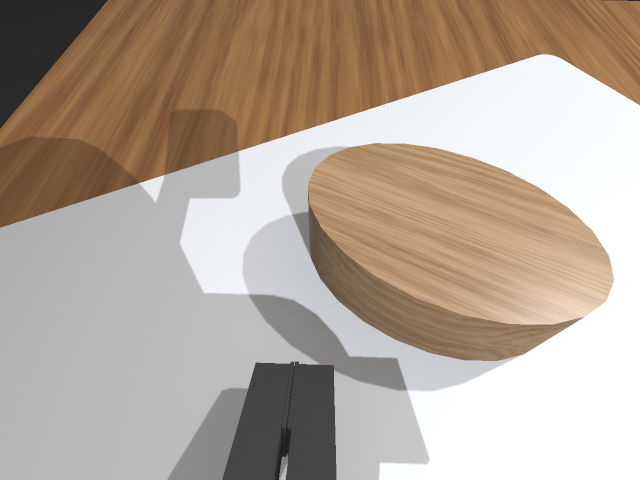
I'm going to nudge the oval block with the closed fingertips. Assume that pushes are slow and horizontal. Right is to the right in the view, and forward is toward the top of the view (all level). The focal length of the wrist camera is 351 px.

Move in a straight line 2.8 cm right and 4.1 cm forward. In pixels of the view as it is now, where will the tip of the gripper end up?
(367, 269)

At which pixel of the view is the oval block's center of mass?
(433, 246)

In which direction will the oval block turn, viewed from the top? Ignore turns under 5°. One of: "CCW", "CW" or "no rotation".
CW
